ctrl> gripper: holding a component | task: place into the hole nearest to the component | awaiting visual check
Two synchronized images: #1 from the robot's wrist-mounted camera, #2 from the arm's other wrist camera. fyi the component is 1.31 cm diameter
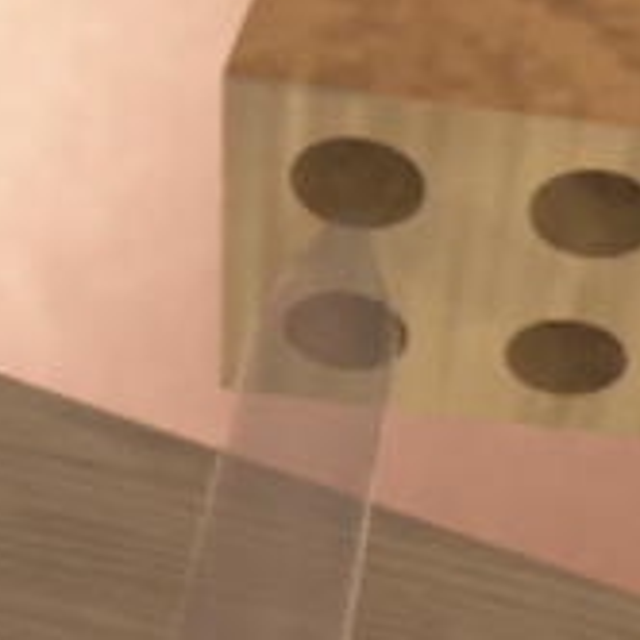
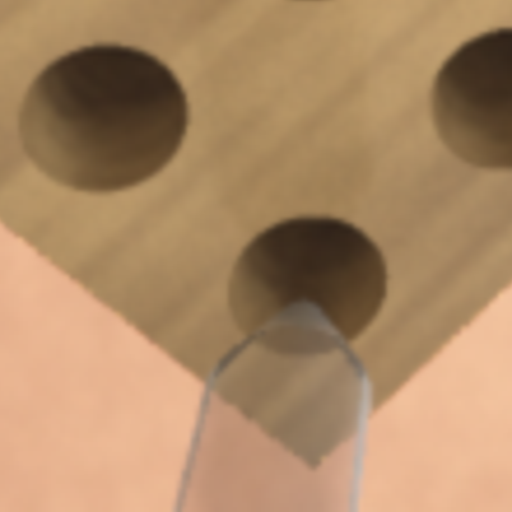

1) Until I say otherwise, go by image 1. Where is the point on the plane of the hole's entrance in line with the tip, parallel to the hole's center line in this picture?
(358,183)
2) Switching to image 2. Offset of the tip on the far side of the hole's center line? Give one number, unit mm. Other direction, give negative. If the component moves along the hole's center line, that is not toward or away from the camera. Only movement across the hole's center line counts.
0
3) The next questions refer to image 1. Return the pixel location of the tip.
(348,219)
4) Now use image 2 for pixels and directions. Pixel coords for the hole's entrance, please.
(308,286)
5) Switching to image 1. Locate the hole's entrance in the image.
(357,184)
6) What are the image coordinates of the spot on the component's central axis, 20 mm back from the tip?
(307,418)
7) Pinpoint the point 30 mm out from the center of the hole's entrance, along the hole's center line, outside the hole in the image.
(277,474)
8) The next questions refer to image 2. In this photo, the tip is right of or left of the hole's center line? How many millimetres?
0 mm
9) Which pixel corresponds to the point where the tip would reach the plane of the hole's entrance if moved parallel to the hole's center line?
(306,287)
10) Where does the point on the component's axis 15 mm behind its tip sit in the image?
(281,430)
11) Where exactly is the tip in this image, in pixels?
(301,319)
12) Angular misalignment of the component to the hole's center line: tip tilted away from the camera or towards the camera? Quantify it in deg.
4 deg away
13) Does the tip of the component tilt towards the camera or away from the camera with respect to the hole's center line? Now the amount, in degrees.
4 deg away
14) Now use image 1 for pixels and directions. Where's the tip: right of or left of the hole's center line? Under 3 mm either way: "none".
none
